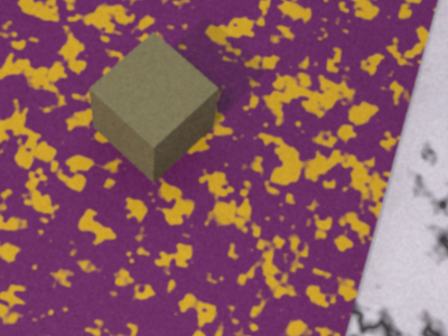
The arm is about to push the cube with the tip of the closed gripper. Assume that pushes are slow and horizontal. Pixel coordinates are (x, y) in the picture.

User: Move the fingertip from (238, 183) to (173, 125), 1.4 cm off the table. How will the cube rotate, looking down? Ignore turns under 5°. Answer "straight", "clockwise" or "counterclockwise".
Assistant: straight
